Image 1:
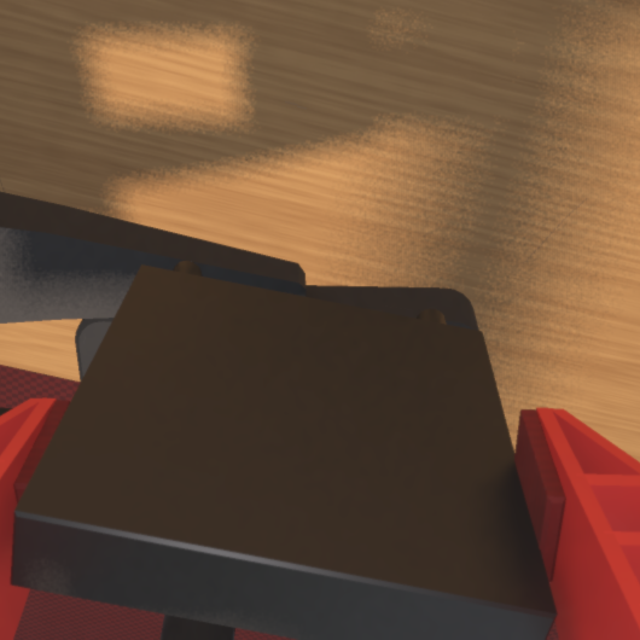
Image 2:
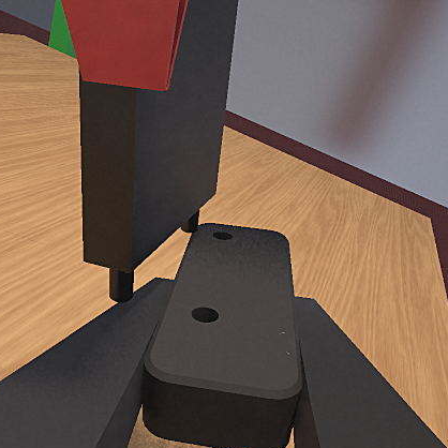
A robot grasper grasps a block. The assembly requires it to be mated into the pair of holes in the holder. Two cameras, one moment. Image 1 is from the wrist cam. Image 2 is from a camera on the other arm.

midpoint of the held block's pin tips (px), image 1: [309, 296]
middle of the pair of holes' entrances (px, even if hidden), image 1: [305, 365]
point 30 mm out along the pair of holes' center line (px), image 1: [295, 458]
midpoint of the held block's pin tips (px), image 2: [160, 258]
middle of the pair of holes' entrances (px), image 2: [215, 268]
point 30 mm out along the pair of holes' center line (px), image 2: [227, 159]
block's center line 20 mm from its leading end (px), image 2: [164, 189]
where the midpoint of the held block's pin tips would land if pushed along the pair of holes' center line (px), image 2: [160, 260]
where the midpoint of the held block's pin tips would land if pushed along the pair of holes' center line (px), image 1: [309, 295]

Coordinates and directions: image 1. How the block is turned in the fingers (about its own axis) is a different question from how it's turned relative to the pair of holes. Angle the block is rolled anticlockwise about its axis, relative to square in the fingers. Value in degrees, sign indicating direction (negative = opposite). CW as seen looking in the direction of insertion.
-11

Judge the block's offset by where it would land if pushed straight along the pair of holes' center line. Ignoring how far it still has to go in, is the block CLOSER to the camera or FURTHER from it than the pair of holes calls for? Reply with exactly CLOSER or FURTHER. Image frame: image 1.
CLOSER

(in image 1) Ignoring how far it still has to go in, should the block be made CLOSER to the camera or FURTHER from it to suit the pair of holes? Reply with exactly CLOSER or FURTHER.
FURTHER

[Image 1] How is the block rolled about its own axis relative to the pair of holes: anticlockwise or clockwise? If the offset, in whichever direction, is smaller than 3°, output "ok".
clockwise

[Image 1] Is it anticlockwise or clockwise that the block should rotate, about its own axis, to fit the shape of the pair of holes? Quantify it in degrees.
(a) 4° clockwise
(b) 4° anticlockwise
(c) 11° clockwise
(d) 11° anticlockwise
d

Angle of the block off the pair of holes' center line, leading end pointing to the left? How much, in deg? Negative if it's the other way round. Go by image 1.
0

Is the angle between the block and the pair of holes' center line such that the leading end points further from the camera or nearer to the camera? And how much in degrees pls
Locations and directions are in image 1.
1° nearer

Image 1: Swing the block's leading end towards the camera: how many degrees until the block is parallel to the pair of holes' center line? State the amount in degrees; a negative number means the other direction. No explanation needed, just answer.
-1

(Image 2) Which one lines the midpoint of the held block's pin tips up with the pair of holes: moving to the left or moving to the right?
right

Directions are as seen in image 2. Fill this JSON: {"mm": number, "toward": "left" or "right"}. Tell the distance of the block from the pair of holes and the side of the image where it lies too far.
{"mm": 15, "toward": "left"}
